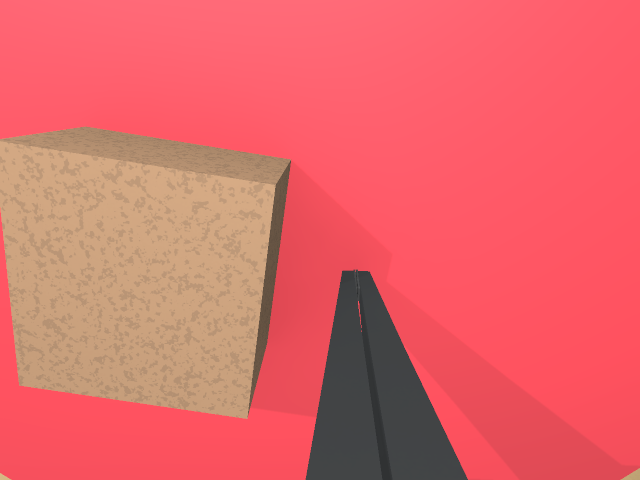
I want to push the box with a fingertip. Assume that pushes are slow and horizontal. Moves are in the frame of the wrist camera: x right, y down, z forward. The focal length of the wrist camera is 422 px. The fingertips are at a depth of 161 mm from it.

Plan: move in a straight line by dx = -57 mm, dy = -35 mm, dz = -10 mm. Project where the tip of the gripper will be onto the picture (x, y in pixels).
(197, 180)

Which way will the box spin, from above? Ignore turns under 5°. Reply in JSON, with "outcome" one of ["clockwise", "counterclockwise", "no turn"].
{"outcome": "counterclockwise"}
